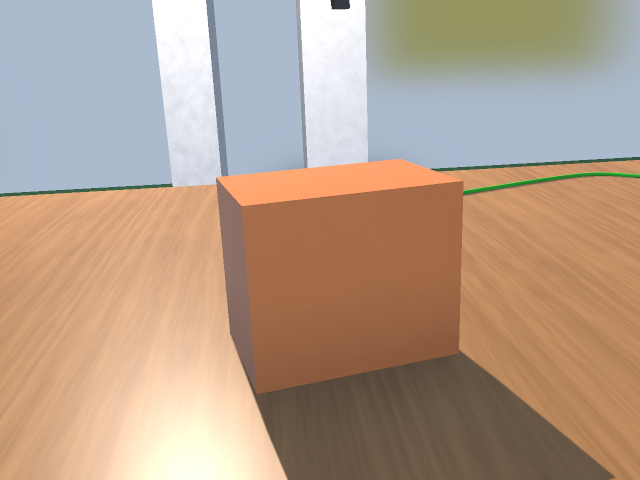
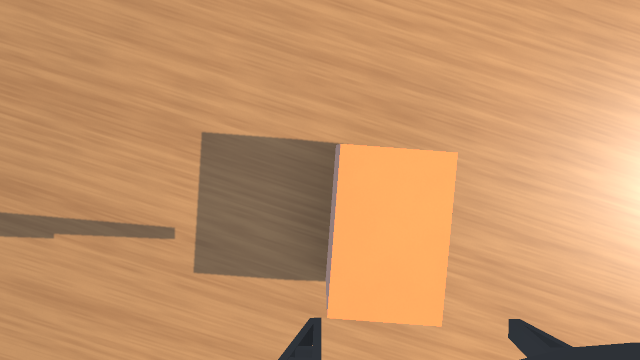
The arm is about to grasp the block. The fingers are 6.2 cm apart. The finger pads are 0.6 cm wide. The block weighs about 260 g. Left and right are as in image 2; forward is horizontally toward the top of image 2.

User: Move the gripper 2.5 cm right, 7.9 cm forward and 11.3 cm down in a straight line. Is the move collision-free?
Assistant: No
